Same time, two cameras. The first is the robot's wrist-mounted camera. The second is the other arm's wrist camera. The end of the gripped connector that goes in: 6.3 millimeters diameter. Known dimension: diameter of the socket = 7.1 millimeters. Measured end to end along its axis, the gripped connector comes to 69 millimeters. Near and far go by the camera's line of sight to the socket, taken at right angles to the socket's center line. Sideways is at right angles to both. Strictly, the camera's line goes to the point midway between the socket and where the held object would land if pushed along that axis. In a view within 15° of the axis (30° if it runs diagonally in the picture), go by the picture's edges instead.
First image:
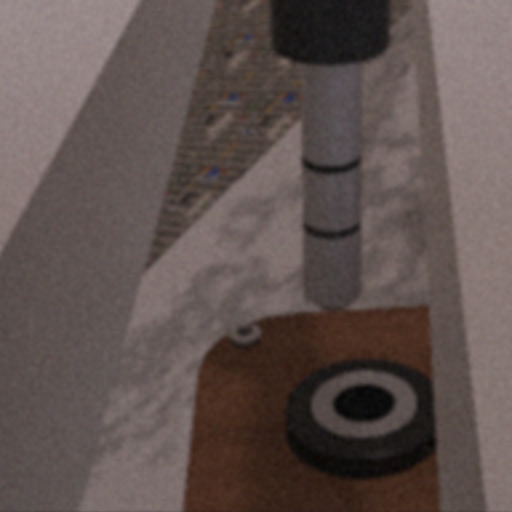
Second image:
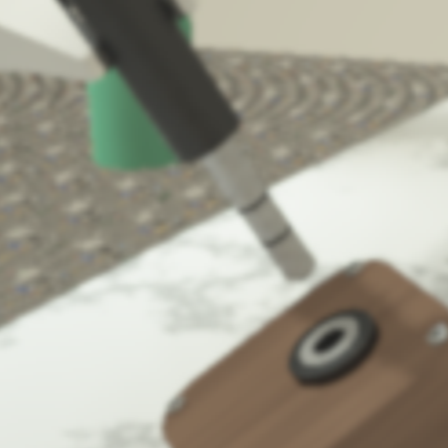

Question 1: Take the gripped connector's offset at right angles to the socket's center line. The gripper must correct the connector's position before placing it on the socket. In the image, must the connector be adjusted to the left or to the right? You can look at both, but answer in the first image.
To the right
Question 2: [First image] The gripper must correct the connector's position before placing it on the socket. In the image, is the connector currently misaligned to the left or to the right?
To the left
